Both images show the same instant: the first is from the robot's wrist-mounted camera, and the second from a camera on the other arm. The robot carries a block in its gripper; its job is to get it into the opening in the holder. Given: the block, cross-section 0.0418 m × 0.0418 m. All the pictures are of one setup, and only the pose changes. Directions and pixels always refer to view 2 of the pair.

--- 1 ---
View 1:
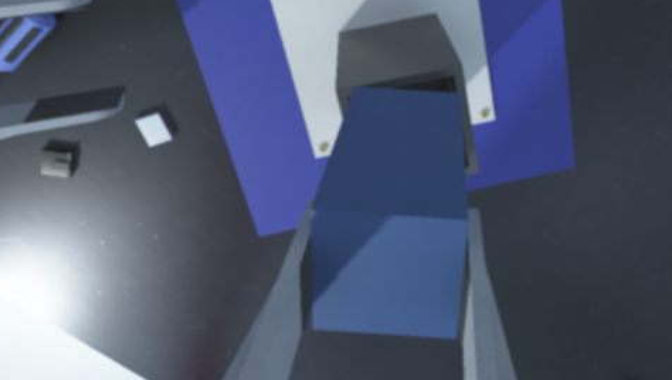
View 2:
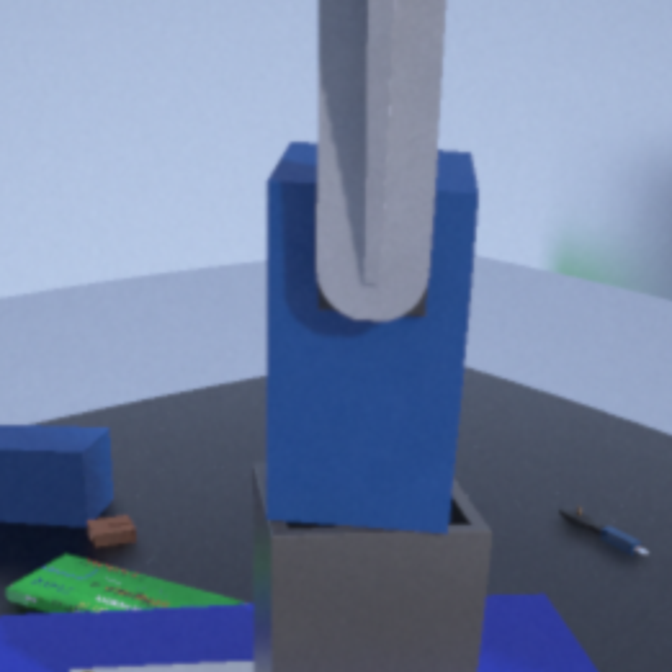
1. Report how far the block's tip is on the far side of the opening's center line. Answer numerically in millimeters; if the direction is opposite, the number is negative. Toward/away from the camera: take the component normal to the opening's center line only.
-2.7
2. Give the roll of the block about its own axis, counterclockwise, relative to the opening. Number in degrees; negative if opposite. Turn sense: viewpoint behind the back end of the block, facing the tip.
-13
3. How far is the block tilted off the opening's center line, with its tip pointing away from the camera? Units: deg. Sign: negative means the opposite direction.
+9

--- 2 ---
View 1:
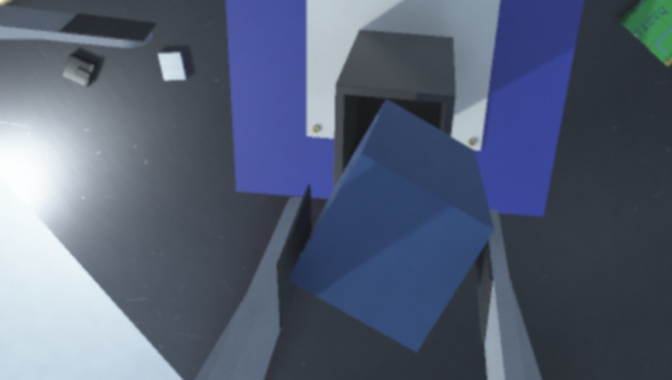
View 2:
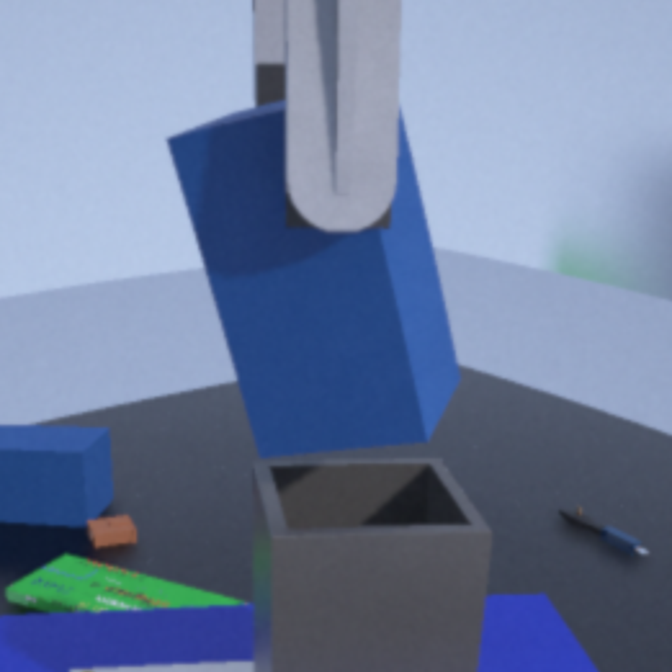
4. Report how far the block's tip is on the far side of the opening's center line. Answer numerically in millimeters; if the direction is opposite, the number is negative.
+6.8
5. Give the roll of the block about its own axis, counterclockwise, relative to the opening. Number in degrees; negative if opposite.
-26
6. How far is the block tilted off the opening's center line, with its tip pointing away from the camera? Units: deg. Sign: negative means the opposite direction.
+3
